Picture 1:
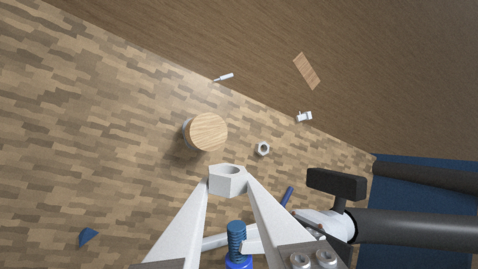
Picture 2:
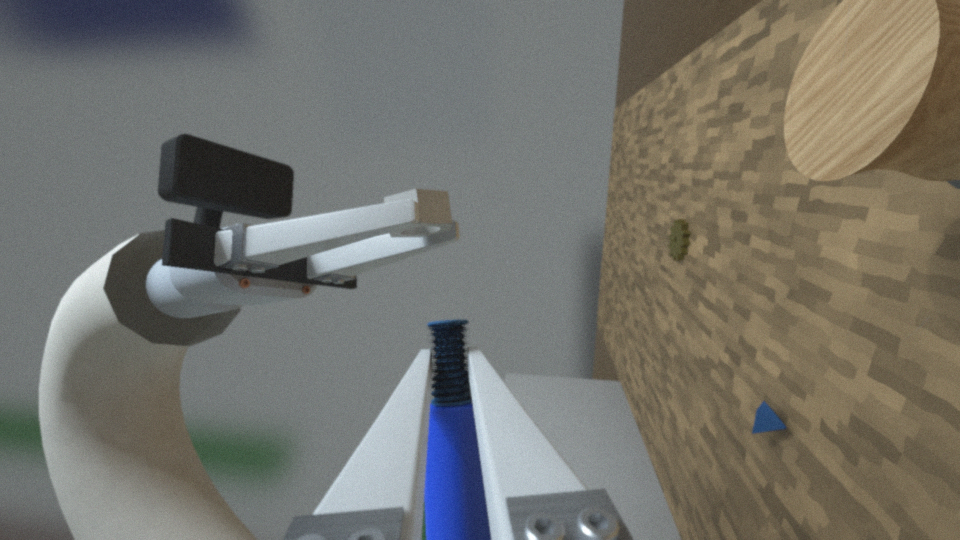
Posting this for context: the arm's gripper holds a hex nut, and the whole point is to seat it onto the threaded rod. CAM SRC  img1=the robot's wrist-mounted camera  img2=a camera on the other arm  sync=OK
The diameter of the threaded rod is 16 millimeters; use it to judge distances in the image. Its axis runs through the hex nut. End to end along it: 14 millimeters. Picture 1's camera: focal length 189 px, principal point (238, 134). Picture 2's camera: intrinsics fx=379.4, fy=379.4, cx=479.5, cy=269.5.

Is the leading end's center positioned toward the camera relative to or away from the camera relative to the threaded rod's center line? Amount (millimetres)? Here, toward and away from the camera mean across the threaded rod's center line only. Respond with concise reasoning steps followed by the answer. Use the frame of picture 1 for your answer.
Picture 1: leading end at (226, 188), threaded rod at (236, 225)
Picture 2: leading end at (420, 231), threaded rod at (447, 321)
Let g be the gap along the axis, d the offset away from picture 1's camera, and s the offset to the right in picture 1
s ≈ -5.2 mm
In picture 1 it looks 23.8 mm out along the axis: 0.82 g + 0.58 d + 0.01 s = 23.8
In picture 2 it looks -9.0 mm across the axis (right is positive): 0.84 d - 0.54 s = -9.0
Solving: g = 39.0 mm, d = -14.1 mm
=> 14.1 mm toward

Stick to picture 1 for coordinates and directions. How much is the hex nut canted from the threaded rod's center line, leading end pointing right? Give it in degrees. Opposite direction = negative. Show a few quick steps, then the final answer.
Leading end at (226, 188)
10 mm back along its center line: (227, 174)
If it were straight, that would be at (225, 174)
The difference has a component of 2.1 px right
At about 1.46 px/mm, that's 2.1 / 1.46 = 1.4 mm
Its back end leans asin(1.4 / 10) = 8° that way, so its leading end points left
=> -8

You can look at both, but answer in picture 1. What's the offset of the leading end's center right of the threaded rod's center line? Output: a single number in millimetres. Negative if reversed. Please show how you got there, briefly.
Leading end at (226, 188), threaded rod at (236, 225)
Gap along the axis ≈ 39.2 mm
Pushed straight on, it lands at (230, 238)
Its miss has a component of 6.7 px left
Scale that way ≈ 1.31 px/mm
Offset = 6.7 / 1.31 = 5.1 mm
=> -5.1
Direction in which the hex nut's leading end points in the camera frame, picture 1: [-0.08, 0.98, 0.16]
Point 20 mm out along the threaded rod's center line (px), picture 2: (444, 268)
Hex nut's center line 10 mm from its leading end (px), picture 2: (417, 207)
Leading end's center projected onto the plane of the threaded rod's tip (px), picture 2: (425, 325)
